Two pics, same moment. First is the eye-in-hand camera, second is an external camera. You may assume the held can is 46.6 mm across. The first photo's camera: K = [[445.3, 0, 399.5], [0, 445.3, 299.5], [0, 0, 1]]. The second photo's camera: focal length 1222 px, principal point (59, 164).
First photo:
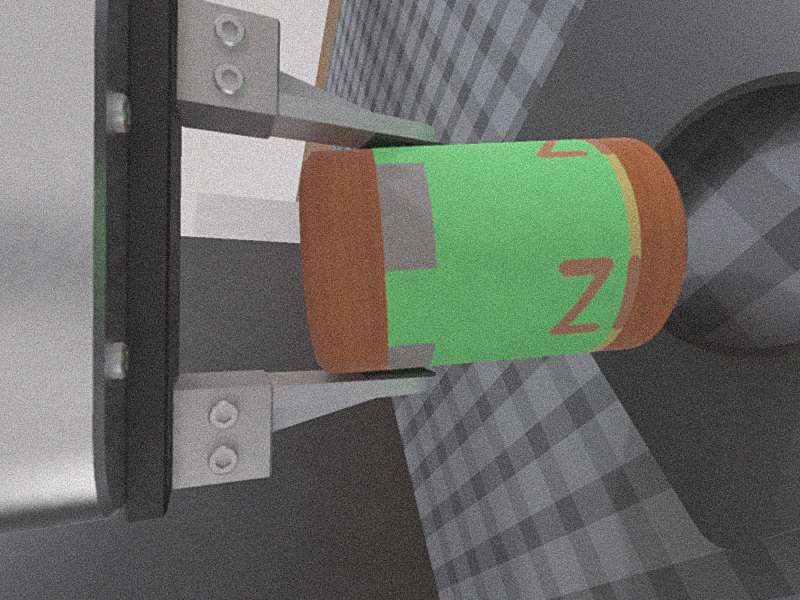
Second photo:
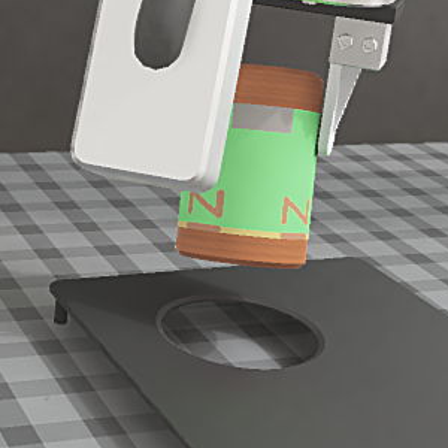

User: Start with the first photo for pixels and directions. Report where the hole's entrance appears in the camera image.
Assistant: (735, 220)
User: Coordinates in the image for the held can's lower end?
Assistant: (620, 245)
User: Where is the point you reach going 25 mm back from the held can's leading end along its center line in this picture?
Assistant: (513, 252)
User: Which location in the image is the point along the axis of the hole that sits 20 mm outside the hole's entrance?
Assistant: (672, 212)
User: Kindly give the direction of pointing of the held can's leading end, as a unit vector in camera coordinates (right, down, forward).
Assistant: [0.99, -0.07, 0.08]
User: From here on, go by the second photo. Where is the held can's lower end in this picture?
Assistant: (239, 260)
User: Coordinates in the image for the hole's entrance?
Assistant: (240, 329)
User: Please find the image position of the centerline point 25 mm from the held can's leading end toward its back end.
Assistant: (246, 192)
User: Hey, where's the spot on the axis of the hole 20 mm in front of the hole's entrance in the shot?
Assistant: (247, 277)
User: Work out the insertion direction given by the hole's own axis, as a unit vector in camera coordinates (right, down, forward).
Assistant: [-0.08, 0.95, 0.31]
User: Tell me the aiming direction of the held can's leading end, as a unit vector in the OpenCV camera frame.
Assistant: [-0.10, 0.99, 0.00]
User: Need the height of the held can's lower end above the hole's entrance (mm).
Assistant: 20.9
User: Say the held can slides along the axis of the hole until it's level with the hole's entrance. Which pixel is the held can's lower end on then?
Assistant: (232, 313)
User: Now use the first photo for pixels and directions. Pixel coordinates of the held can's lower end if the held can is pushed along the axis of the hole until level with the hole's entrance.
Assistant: (682, 250)
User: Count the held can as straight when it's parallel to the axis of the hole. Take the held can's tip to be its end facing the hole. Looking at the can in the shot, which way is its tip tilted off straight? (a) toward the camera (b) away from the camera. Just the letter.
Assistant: a
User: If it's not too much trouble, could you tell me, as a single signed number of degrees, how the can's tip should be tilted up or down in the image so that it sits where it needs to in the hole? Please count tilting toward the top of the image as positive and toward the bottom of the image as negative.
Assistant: -9°
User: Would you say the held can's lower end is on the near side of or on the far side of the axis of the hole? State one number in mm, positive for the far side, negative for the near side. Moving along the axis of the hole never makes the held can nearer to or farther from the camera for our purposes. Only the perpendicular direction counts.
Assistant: 10.4
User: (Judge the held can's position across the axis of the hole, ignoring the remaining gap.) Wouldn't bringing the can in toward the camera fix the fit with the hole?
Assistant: Yes
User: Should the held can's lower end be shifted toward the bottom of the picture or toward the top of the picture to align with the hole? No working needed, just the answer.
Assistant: Up
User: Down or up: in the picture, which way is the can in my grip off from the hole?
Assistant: down
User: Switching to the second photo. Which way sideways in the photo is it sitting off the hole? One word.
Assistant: left
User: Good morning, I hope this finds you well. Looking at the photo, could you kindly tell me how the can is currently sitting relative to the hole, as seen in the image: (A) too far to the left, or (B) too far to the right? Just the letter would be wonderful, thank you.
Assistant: A
